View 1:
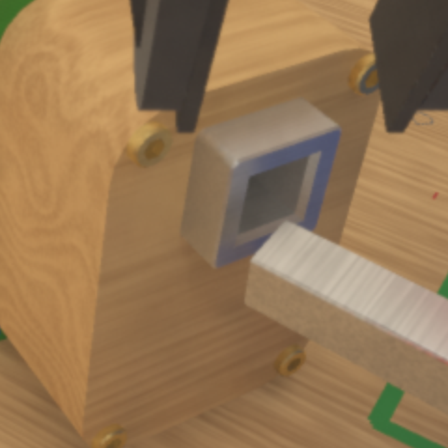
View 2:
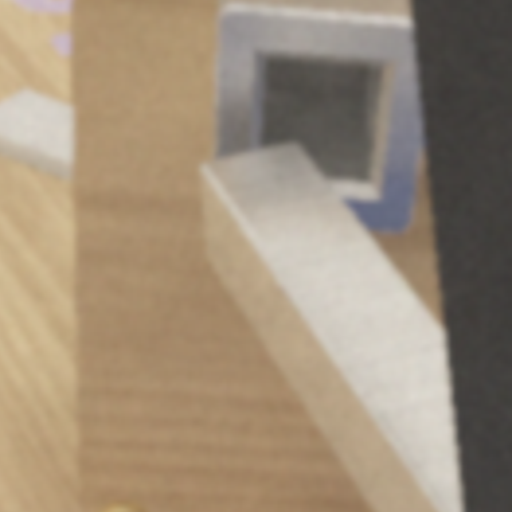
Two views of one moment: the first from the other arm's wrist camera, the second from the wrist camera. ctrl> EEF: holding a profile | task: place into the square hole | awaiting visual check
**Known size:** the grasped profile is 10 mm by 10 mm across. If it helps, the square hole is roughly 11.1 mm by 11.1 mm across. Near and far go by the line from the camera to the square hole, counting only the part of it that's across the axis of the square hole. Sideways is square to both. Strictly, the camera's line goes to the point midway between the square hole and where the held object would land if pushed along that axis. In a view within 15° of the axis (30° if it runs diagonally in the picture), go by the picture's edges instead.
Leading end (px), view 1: (265, 262)
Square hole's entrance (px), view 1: (277, 199)
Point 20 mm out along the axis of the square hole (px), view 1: (372, 283)
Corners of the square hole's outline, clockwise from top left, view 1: (253, 180), (314, 158), (299, 217), (241, 239)
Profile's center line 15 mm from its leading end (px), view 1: (361, 311)
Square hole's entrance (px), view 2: (319, 126)
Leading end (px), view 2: (253, 203)
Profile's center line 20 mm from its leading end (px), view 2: (329, 310)
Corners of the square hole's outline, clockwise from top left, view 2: (265, 61), (383, 71), (370, 188), (257, 179)
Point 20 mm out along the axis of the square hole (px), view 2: (320, 229)
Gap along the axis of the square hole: 6.0 mm
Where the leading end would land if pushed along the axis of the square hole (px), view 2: (254, 174)
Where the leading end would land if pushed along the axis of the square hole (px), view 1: (239, 237)
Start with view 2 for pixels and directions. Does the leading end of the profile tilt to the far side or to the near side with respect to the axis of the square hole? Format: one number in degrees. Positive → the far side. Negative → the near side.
-1
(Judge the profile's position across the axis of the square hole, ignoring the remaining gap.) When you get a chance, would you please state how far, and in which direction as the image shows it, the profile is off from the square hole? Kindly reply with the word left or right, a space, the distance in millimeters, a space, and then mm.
left 6.2 mm
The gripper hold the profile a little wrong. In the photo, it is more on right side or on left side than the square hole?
Left side
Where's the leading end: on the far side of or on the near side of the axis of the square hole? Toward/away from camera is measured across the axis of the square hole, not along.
Far side
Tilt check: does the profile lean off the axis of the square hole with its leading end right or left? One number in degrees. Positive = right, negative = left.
-21
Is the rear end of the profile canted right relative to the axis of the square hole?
Yes
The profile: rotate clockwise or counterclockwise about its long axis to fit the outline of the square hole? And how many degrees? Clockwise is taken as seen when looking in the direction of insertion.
7° clockwise
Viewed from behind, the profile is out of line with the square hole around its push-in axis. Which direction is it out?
Counterclockwise
